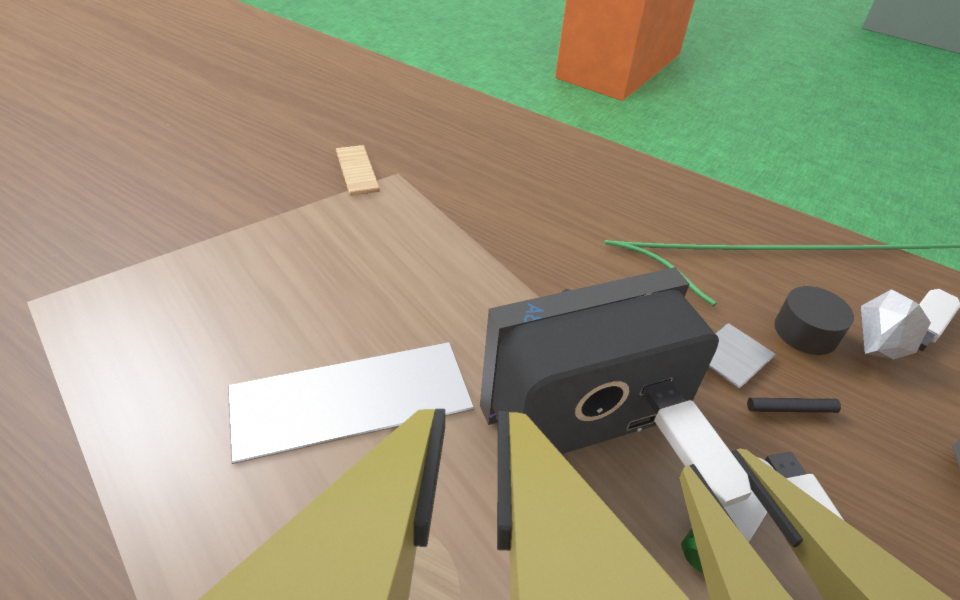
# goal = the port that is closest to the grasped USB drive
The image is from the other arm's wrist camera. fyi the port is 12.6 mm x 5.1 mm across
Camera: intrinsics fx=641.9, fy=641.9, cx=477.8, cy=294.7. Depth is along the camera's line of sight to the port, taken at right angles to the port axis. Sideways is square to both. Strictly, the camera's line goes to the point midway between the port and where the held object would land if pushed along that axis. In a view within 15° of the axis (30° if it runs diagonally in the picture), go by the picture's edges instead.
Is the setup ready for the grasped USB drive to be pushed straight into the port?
Yes. It's lined up and straight, so slide it straight in.
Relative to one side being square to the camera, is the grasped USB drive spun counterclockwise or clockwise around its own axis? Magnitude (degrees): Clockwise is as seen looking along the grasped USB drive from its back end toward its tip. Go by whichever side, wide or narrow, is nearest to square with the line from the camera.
34° clockwise
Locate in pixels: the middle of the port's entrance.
(656, 386)
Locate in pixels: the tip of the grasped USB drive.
(656, 386)
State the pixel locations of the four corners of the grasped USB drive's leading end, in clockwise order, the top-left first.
(644, 386), (670, 379), (667, 386), (642, 393)
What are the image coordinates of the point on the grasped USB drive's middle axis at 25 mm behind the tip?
(692, 437)
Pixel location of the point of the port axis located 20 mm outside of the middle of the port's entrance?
(684, 426)
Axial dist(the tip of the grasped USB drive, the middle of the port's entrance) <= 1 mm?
yes
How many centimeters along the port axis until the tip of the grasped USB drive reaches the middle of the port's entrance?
0.02 cm
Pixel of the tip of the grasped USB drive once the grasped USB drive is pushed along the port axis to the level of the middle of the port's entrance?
(656, 386)
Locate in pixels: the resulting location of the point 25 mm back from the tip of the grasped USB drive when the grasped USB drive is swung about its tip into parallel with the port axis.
(692, 437)
